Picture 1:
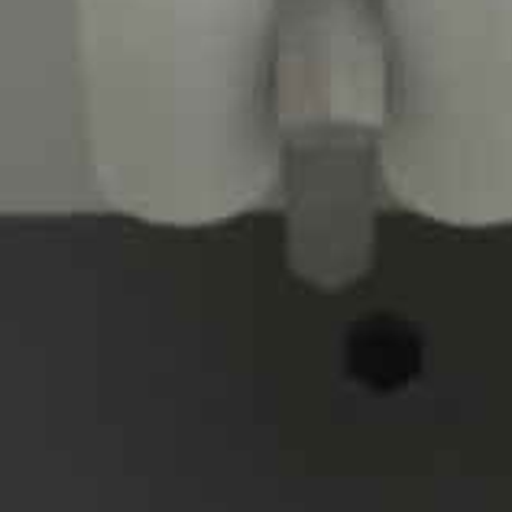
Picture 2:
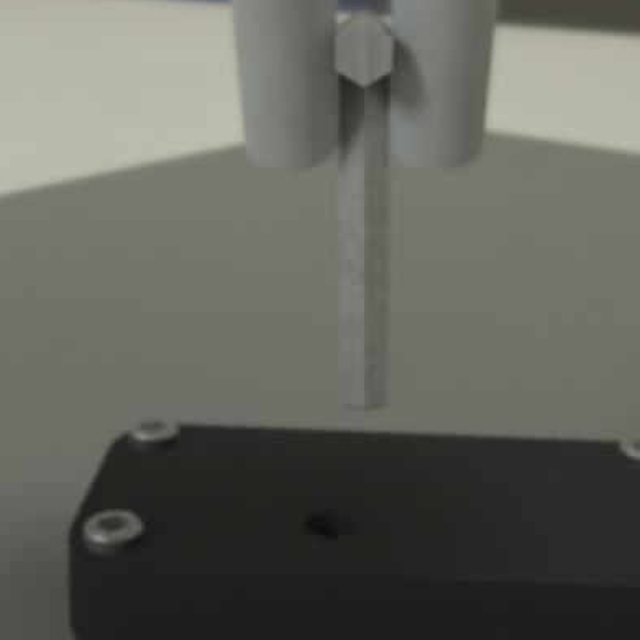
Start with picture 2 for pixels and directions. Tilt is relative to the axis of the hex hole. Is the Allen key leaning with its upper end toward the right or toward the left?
Its upper end is leaning toward the left.
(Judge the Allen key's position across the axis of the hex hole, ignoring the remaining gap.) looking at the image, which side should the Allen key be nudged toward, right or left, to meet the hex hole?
left
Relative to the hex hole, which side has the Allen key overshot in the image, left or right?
Right
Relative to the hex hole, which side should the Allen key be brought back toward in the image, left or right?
Left
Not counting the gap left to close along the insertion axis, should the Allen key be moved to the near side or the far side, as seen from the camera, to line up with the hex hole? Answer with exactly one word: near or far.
far
